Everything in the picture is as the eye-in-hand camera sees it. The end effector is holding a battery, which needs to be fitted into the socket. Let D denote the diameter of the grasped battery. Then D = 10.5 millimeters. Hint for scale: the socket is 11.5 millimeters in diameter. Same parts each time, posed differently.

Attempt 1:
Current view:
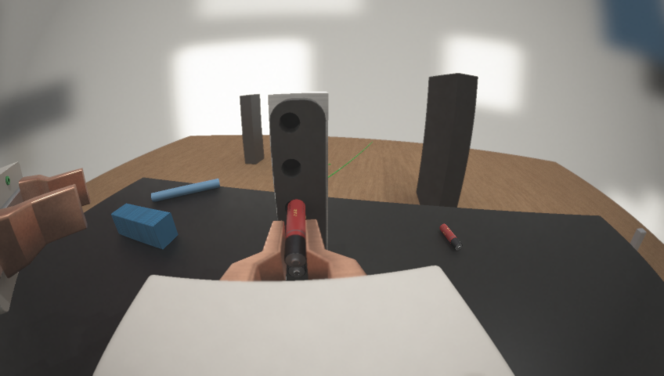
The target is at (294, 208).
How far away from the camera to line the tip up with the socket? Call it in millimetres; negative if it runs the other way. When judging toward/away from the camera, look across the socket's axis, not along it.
3.0

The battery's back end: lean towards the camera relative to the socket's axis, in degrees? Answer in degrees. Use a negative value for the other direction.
-5.2

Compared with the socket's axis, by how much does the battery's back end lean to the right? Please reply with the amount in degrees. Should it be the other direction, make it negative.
0.4

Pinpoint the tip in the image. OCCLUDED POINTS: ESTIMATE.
(296, 206)

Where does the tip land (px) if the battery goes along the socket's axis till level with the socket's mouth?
(296, 204)

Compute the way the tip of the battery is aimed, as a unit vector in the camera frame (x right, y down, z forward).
[-0.11, -0.48, 0.87]

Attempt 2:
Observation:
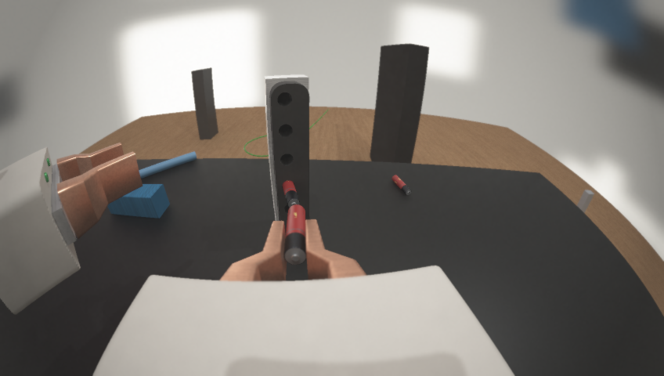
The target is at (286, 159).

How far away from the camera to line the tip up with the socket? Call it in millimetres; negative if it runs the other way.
-0.6

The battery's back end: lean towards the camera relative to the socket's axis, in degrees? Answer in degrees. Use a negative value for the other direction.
13.2

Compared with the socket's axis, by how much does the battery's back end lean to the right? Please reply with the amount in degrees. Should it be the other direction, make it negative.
-8.7

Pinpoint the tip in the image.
(296, 212)

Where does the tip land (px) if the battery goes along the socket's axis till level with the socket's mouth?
(281, 162)

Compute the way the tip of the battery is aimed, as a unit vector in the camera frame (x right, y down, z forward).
[-0.12, -0.35, 0.93]

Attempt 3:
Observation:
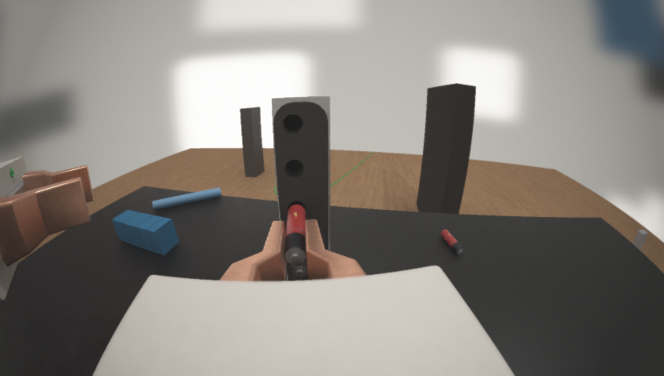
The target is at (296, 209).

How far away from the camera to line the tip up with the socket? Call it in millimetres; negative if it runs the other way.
0.0

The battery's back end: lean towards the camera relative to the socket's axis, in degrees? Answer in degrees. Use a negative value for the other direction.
0.0

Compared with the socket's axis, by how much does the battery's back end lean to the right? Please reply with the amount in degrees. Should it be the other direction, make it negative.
0.0

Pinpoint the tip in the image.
(296, 212)

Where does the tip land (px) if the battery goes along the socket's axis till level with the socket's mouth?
(296, 209)

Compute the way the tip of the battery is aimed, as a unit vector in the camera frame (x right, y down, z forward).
[-0.12, -0.35, 0.93]

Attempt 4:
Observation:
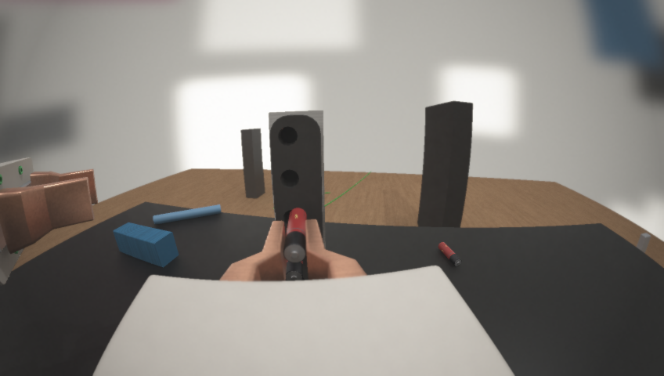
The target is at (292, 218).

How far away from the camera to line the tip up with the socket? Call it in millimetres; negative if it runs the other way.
4.9

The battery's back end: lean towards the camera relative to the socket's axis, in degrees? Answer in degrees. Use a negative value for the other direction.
-0.2

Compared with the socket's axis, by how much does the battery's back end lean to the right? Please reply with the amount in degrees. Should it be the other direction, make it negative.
-1.1

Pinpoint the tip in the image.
(298, 215)

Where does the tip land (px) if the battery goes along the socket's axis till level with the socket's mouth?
(298, 211)

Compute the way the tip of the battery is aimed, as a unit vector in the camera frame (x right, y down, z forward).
[-0.10, -0.26, 0.96]

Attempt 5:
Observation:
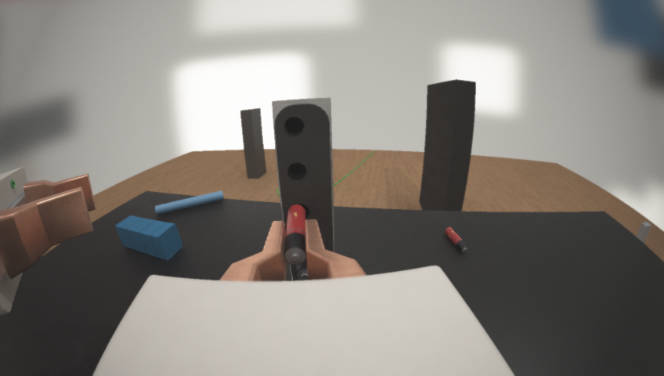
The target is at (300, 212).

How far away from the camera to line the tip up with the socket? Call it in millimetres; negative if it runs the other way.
1.2

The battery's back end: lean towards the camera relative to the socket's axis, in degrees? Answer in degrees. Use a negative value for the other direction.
0.0

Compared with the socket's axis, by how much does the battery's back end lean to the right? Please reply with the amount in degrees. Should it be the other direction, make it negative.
0.0

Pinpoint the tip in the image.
(296, 212)

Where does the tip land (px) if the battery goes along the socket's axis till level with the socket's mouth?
(296, 210)

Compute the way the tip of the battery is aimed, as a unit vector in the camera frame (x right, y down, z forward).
[-0.12, -0.35, 0.93]

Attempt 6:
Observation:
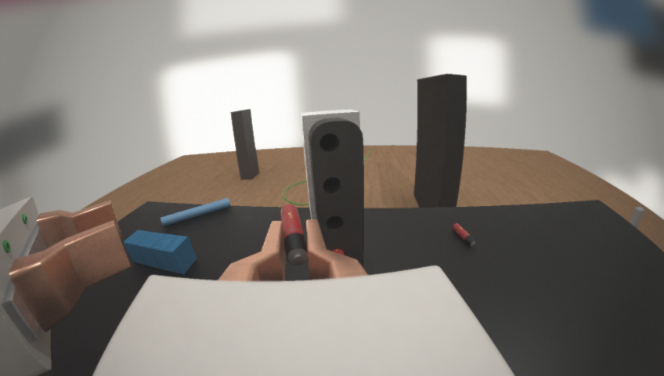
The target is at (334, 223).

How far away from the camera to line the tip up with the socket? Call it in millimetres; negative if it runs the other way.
15.3

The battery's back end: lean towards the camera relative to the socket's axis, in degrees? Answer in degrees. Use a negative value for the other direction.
-1.5

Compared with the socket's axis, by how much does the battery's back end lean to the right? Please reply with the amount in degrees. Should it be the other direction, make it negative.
4.6

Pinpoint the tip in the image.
(289, 211)

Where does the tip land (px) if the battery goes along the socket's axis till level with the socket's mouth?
(289, 210)

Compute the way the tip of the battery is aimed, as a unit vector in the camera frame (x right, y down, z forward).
[-0.25, -0.37, 0.90]

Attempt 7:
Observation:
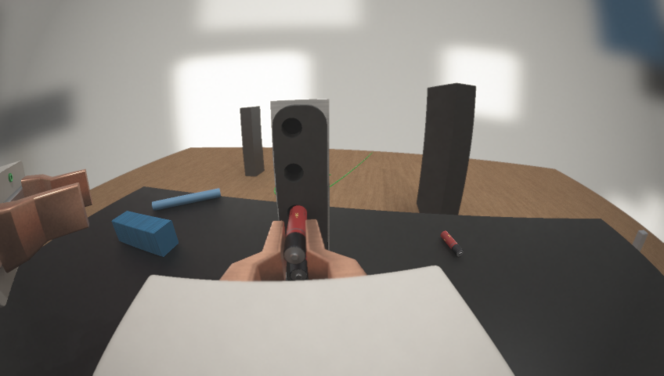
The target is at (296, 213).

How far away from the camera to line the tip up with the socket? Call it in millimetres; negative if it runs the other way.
1.2

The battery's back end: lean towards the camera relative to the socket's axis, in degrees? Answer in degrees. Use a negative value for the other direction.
1.6

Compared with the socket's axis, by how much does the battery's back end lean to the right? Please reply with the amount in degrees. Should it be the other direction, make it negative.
-1.9

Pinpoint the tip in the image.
(298, 213)

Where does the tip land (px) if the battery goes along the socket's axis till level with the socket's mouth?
(298, 211)

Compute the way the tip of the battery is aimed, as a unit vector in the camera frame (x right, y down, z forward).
[-0.09, -0.33, 0.94]

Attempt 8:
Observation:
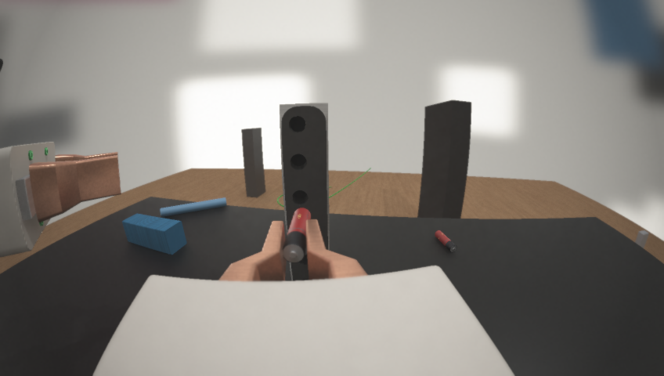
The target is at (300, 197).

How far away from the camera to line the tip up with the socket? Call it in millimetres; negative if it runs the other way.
-1.9

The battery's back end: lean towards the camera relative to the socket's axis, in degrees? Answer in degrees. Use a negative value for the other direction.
-0.4

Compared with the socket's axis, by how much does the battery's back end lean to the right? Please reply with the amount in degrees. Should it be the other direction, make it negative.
-5.5

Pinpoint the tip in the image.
(302, 215)

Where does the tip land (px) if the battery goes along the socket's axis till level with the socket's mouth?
(302, 200)

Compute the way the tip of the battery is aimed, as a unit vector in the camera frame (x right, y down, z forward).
[-0.02, -0.27, 0.96]
